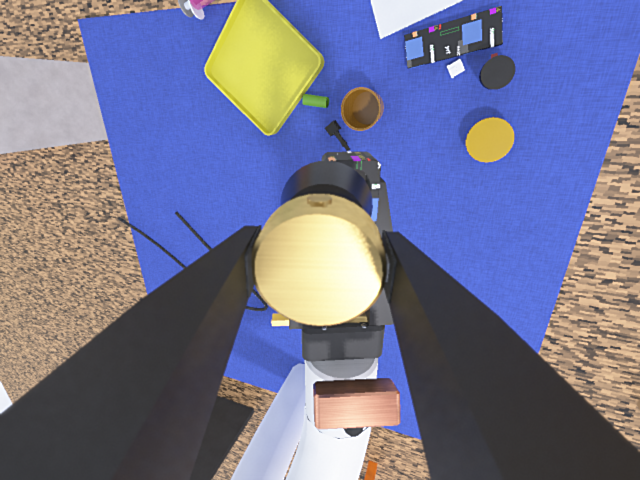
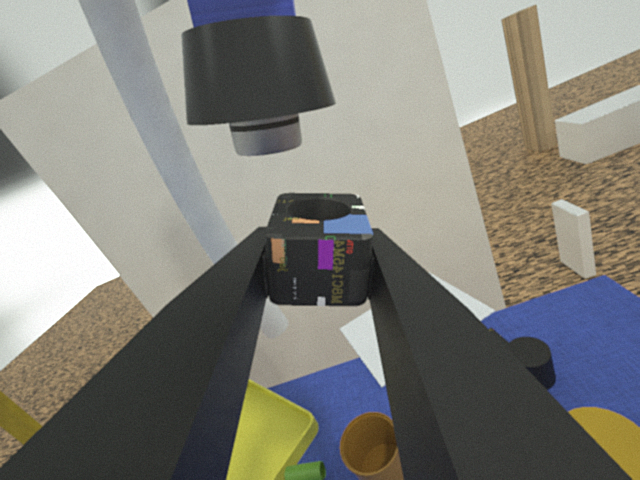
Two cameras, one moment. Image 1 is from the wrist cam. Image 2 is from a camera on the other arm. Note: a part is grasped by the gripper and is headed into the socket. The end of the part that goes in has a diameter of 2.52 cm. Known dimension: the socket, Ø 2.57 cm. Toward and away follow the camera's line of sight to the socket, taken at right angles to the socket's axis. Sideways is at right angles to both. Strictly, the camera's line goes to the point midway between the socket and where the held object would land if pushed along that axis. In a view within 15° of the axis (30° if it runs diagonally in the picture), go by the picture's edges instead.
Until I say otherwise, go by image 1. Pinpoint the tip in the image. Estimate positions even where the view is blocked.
[327, 199]
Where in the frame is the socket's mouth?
[352, 188]
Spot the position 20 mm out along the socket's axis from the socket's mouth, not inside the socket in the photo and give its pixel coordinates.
[357, 198]
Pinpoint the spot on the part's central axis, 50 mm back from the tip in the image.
[322, 234]
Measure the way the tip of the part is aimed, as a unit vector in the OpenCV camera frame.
[0.06, -0.43, 0.90]
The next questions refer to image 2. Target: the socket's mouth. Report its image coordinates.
[319, 207]
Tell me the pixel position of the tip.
[269, 148]
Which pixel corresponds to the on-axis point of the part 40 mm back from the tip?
[246, 22]
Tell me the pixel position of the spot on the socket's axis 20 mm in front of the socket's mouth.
[319, 157]
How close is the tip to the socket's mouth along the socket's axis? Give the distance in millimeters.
23.1 mm
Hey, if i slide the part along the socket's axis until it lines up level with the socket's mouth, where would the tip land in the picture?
[272, 206]
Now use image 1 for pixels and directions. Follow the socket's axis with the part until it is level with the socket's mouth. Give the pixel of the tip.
[324, 188]
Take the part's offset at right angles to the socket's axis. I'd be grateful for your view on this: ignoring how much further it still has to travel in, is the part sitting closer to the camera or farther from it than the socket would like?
closer
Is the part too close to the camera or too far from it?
Too close
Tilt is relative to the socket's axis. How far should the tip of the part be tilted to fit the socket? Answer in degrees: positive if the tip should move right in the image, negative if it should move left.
-6.8°
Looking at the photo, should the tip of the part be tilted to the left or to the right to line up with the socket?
To the left.
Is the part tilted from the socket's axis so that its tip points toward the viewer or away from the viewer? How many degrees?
Away, 3.1 deg
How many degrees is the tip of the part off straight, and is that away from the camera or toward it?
3.1°, away from the camera
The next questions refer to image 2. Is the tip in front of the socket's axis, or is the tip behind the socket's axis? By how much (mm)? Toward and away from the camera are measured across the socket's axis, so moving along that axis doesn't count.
Behind, 1.7 mm
